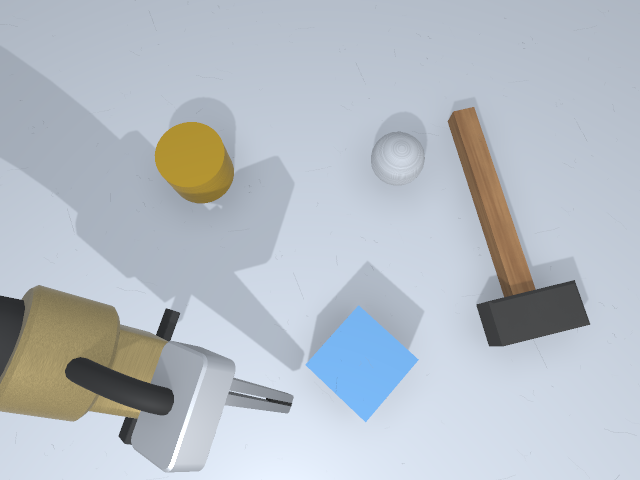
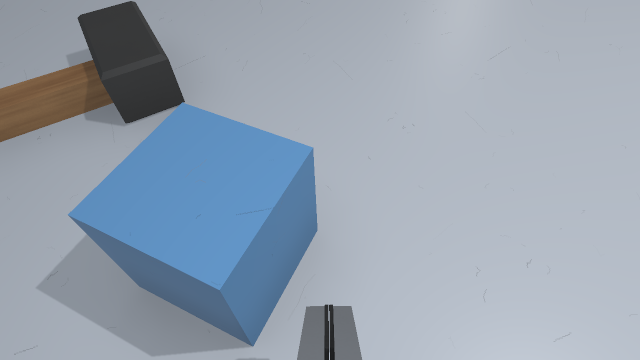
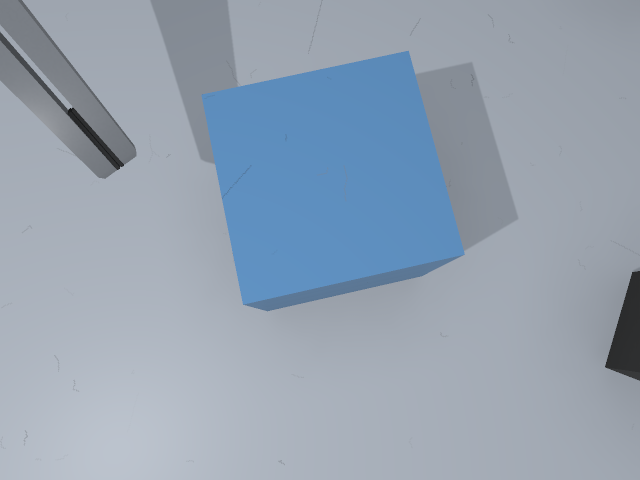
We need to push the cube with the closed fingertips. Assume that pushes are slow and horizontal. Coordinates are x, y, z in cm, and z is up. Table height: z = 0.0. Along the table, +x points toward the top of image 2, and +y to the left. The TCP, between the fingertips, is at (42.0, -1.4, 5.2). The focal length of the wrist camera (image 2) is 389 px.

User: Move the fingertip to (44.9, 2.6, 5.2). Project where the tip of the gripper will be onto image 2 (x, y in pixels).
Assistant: (222, 236)

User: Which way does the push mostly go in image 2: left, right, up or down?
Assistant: left

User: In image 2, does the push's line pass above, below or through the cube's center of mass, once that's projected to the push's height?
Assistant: Below it

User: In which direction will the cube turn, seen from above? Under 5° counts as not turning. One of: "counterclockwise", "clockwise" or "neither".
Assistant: clockwise

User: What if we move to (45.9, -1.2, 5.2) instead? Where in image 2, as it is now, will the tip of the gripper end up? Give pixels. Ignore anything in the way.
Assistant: (322, 213)

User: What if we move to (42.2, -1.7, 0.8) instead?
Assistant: (335, 343)

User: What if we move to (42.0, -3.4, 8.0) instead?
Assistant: (402, 278)

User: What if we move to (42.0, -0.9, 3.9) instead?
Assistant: (315, 326)
